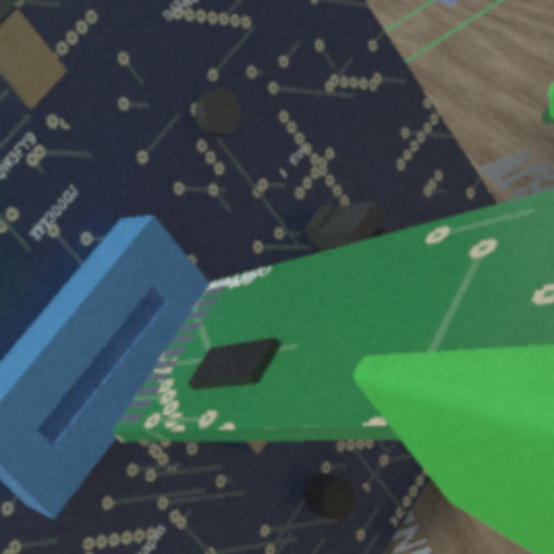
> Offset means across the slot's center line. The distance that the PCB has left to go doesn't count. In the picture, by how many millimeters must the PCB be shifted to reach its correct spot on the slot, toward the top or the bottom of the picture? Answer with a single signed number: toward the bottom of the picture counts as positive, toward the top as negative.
+2 mm
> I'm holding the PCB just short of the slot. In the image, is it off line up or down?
up
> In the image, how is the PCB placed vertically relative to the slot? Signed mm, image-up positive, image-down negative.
+2 mm
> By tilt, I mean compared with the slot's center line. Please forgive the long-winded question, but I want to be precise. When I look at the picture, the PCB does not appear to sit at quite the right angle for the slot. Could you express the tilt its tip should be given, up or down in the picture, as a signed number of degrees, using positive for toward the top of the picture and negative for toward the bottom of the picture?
+11°
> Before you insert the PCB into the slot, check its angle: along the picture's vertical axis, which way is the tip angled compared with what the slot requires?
Down
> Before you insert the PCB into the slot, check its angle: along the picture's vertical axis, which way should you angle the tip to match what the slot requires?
Up
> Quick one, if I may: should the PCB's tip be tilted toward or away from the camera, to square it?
Toward
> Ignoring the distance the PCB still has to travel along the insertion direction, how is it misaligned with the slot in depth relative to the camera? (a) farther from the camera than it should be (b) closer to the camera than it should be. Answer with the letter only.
a
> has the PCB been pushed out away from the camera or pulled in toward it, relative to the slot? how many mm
pushed out away from the camera, 1 mm
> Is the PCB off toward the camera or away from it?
away
